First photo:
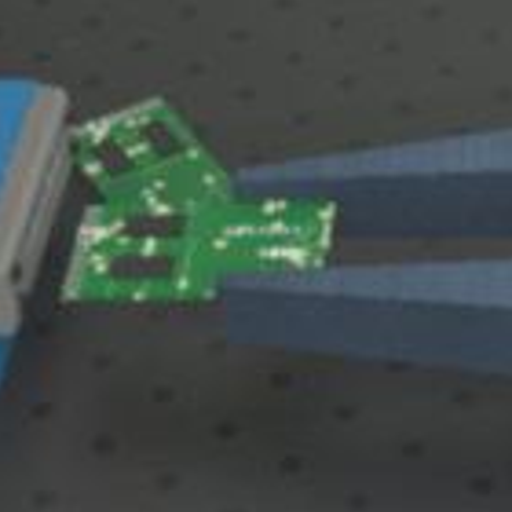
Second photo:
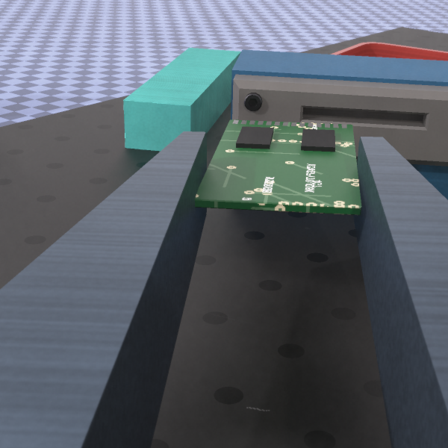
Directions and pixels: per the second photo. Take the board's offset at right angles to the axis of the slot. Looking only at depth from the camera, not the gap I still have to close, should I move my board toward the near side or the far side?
Toward the far side.
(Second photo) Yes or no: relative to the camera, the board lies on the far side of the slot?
No
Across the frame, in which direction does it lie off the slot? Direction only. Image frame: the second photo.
left
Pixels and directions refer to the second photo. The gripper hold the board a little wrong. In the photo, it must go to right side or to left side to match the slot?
Right side
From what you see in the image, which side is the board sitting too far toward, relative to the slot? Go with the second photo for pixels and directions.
The left
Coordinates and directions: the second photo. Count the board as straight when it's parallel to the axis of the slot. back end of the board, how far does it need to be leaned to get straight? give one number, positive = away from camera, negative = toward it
+2°
